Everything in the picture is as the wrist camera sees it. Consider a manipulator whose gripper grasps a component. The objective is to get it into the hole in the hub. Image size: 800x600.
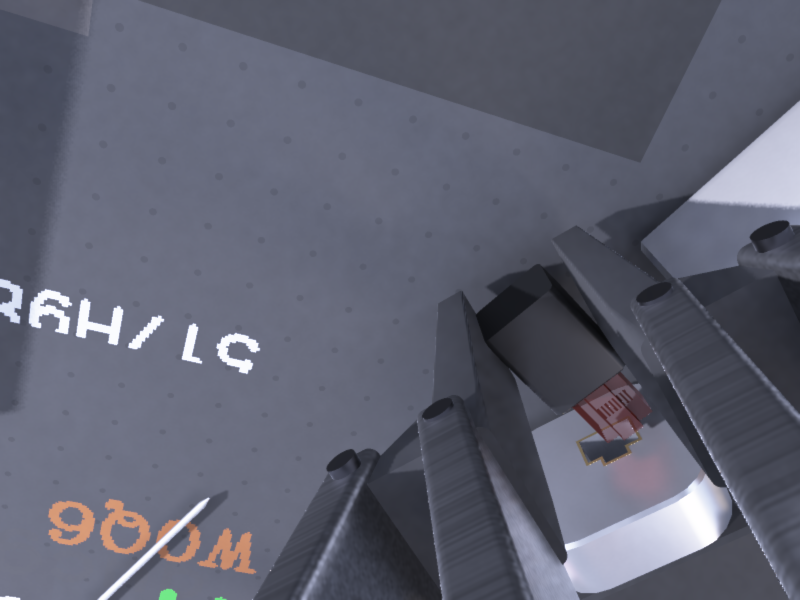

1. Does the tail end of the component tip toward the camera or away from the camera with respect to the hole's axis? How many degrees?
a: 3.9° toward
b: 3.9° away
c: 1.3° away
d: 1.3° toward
b
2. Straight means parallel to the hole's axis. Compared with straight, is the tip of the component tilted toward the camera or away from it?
The tip is tilted 3.9° toward the camera.
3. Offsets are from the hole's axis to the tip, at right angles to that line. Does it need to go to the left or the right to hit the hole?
left
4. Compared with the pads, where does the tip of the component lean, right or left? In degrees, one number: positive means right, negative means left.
+11.9
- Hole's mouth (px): (608, 440)
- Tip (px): (625, 419)
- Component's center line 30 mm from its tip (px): (540, 331)
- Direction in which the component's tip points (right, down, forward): [0.68, 0.64, 0.35]
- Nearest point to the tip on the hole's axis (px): (602, 430)
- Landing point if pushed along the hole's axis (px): (631, 429)
